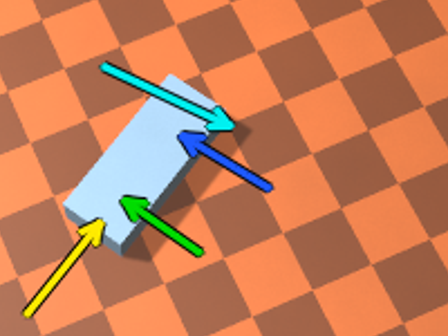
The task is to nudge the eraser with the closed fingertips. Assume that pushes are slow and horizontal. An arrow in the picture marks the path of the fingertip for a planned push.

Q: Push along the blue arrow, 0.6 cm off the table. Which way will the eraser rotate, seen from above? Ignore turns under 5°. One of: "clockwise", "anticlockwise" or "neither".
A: anticlockwise
